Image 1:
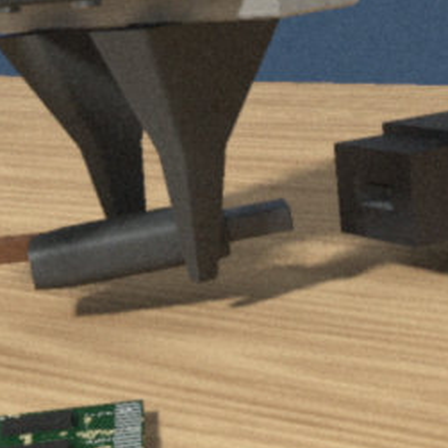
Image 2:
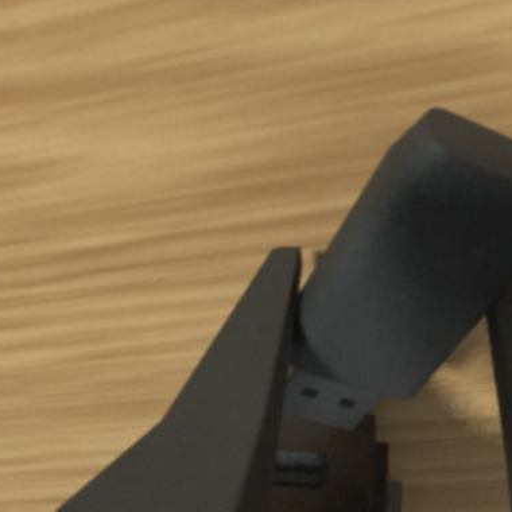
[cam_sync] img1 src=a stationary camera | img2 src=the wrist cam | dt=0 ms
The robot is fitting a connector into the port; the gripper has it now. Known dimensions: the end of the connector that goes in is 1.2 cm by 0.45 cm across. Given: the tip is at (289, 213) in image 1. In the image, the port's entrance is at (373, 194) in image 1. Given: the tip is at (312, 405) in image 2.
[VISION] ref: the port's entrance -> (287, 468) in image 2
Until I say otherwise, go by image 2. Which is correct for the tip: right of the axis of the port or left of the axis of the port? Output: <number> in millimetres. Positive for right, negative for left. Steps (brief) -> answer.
Tip at (312, 405), port at (287, 468)
Gap along the axis ≈ 15.9 mm
Pushed straight in, it lands at (320, 460)
Its miss has a component of 34.3 px right
Scale that way ≈ 6.89 px/mm
Offset = 34.3 / 6.89 = 5.0 mm
=> 5.0
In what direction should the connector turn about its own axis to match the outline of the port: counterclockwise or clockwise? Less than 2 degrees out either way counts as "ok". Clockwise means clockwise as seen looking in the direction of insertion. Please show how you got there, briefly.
Across its tip, its midline runs from (271, 393) to (352, 416)
Matched to the port, that would run from (271, 391) to (352, 418)
So it's rolled about 3° counterclockwise
=> Clockwise
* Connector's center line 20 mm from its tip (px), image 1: (182, 234)
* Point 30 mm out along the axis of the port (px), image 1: (235, 222)
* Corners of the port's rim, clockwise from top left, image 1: (354, 178), (391, 185), (393, 210), (356, 203)
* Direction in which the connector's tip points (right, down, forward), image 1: [0.97, -0.18, 0.12]
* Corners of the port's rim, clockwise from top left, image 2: (250, 450), (330, 454), (326, 488), (243, 483)
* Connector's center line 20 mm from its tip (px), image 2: (378, 316)
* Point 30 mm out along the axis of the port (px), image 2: (262, 352)
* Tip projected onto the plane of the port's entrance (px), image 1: (360, 198)
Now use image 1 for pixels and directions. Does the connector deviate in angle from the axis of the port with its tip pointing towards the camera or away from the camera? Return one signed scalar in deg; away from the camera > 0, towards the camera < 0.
-27
